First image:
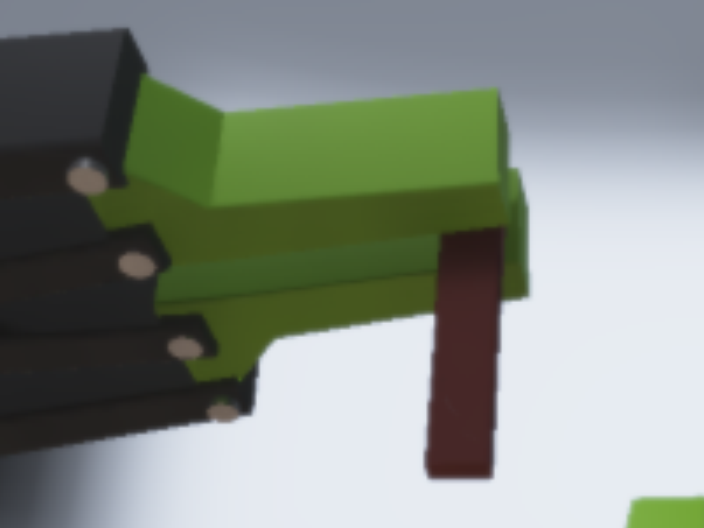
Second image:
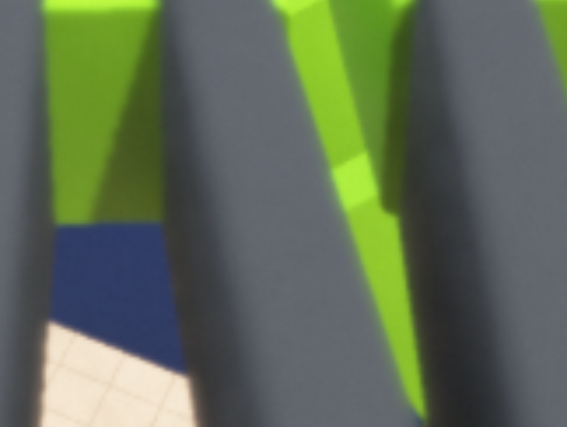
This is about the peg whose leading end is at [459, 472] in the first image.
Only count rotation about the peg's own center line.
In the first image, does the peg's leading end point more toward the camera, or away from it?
Toward

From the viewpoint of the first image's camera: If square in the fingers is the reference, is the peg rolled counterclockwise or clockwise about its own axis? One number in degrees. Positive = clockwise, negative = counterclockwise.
5

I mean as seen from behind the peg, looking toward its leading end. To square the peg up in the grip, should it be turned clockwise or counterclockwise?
Clockwise
